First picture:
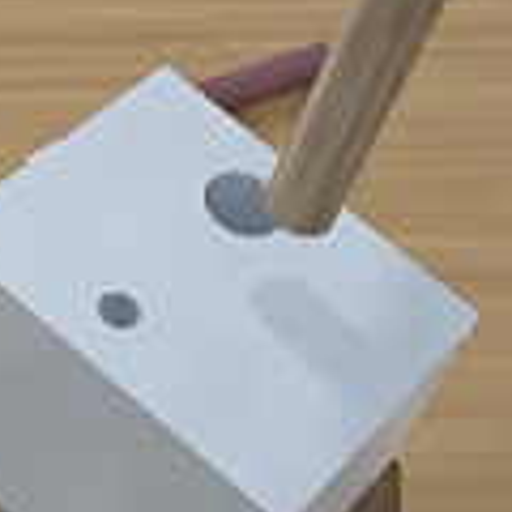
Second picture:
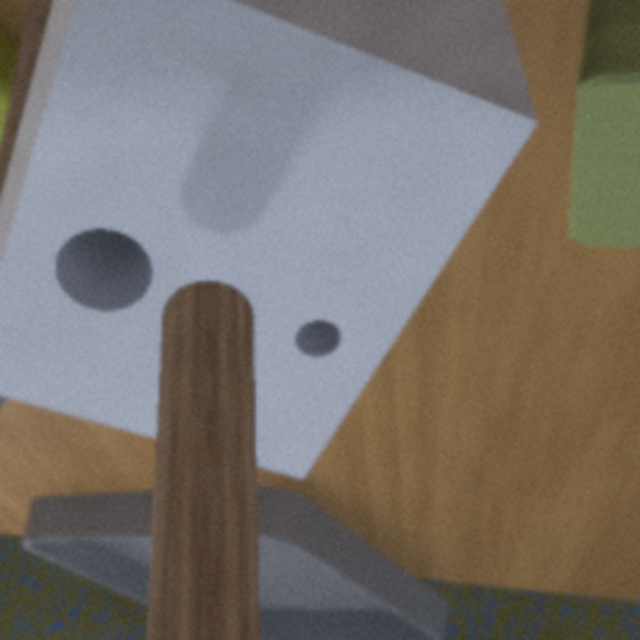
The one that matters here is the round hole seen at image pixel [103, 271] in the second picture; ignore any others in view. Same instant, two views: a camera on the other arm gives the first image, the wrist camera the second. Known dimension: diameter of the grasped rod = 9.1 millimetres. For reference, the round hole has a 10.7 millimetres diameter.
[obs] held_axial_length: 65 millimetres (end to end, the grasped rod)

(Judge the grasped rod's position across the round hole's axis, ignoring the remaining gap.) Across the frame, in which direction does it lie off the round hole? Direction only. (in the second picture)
right
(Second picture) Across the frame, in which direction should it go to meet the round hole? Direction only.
left
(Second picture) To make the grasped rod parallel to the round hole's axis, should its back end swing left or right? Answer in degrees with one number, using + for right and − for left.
0
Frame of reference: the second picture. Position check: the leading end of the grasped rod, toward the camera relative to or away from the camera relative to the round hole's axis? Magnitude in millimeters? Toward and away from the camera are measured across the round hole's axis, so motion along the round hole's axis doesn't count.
6 mm toward
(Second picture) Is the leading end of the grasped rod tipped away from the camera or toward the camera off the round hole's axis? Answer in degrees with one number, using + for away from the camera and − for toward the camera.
-1
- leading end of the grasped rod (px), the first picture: (296, 213)
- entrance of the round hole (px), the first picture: (244, 203)
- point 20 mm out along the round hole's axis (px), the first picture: (297, 96)
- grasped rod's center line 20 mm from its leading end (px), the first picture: (352, 97)
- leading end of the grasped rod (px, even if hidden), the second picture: (208, 310)
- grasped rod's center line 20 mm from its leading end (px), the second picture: (205, 460)
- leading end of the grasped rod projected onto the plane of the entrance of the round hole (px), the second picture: (208, 228)
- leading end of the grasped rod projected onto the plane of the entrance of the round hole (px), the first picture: (260, 283)
